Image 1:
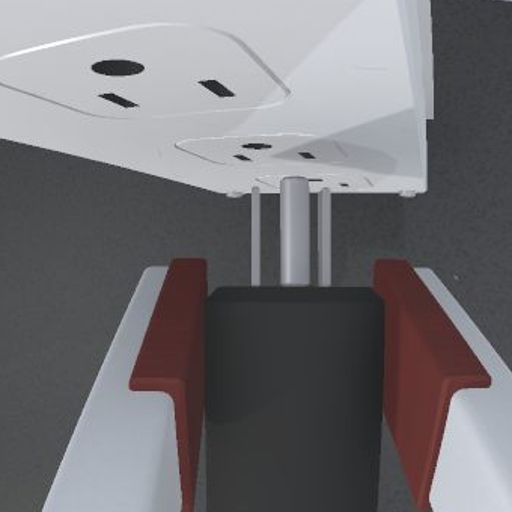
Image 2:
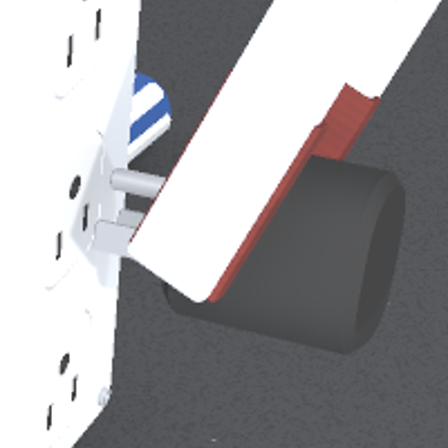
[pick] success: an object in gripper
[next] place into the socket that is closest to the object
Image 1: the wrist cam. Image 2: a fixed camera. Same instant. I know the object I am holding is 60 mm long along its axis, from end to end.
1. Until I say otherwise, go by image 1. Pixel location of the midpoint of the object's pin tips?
[291, 184]
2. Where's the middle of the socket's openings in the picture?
[266, 152]
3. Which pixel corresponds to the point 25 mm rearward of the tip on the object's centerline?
[292, 326]
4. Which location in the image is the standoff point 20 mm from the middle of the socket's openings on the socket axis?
[265, 262]
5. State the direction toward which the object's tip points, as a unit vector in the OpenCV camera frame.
[0.00, -1.00, -0.06]
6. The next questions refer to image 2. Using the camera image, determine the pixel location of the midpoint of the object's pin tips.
[109, 204]
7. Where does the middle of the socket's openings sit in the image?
[73, 211]
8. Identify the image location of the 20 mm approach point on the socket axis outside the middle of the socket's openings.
[159, 236]
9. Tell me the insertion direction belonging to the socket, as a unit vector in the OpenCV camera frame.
[-0.87, -0.32, 0.37]
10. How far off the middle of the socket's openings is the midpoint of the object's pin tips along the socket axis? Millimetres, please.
6.1 mm
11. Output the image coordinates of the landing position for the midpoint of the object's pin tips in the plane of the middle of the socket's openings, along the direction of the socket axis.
[83, 197]
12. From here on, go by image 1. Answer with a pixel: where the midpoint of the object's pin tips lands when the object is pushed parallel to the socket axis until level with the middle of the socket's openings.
[292, 150]
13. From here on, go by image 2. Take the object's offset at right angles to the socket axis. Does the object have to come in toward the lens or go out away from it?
in
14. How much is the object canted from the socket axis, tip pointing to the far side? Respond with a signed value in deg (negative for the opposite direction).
0
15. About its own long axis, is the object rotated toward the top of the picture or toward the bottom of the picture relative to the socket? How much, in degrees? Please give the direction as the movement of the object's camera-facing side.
up, 18 deg
